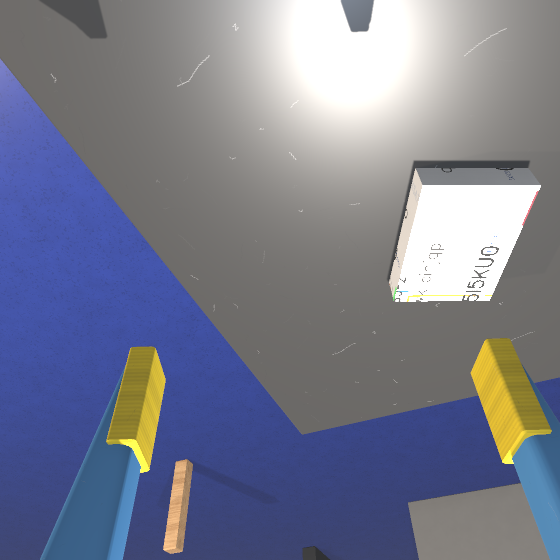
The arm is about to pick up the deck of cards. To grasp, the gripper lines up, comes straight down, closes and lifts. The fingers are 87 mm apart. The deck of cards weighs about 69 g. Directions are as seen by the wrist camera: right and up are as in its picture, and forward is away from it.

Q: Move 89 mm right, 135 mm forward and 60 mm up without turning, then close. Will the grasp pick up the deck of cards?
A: Yes.

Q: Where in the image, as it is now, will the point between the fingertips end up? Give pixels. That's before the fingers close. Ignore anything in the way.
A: (461, 210)

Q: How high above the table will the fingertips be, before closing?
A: 6 mm

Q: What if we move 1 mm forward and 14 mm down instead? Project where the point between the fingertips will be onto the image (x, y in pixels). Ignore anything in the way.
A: (318, 408)
